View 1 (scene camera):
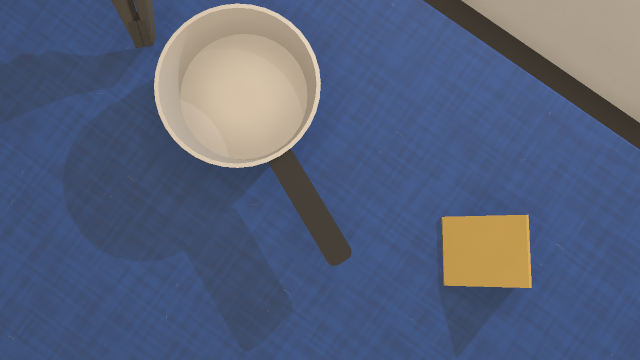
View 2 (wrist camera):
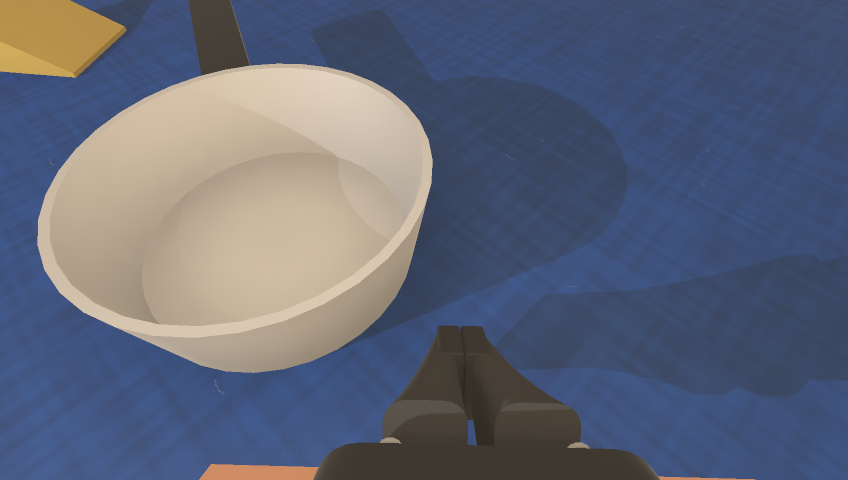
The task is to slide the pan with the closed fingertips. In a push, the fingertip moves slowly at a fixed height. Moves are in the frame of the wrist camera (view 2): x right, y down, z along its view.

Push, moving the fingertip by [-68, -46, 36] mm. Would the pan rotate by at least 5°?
No

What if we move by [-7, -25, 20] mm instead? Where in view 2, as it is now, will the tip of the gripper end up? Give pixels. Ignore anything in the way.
[438, 276]
